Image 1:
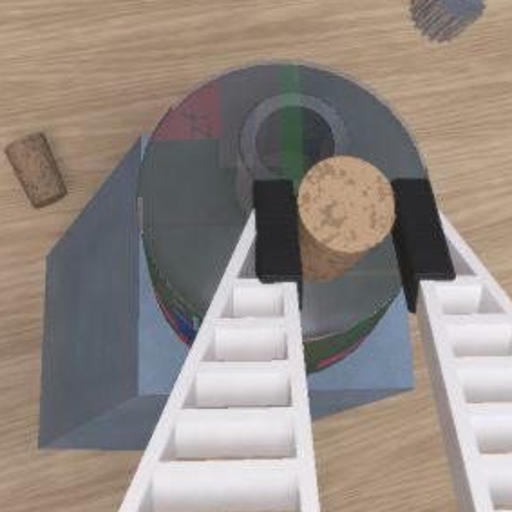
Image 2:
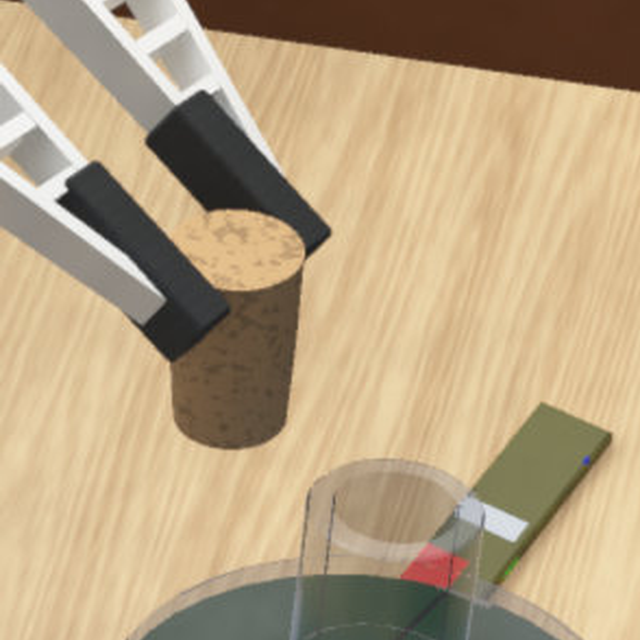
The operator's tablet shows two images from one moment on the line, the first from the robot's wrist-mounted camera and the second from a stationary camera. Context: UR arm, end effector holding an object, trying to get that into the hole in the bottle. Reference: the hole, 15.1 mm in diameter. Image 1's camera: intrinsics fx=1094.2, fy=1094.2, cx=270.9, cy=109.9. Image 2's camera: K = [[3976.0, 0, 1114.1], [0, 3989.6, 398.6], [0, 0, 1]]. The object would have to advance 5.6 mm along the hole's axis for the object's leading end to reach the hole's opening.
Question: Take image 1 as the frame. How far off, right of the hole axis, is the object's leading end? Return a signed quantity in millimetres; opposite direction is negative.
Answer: 8.6
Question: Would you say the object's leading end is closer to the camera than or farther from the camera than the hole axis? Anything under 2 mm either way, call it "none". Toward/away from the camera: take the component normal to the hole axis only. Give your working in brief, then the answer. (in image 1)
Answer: Image 1: tip at (317, 245), hole at (294, 142)
Image 2: tip at (230, 414), hole at (396, 507)
Let g be the gap along the axis, d the offset away from image 1's camera, and s the offset to the right in image 1
s ≈ 8.6 mm
In image 1 it looks -17.2 mm out along the axis: 0.37 g + 0.93 d - 0.05 s = -17.2
In image 2 it looks 8.6 mm out along the axis: 0.83 g - 0.38 d - 0.42 s = 8.6
Solving: g = 5.5 mm, d = -20.2 mm
Answer: Closer
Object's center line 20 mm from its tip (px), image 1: (341, 211)
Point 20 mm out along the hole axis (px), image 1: (303, 100)
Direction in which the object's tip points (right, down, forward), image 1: [-0.15, 0.38, 0.91]
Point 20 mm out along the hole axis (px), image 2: (413, 367)
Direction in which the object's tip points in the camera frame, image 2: [-0.16, 0.79, 0.60]
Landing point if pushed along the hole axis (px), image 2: (226, 453)
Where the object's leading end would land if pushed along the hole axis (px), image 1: (314, 254)
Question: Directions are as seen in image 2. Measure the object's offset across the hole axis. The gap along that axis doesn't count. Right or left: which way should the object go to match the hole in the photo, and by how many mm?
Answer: Right, 20.7 mm
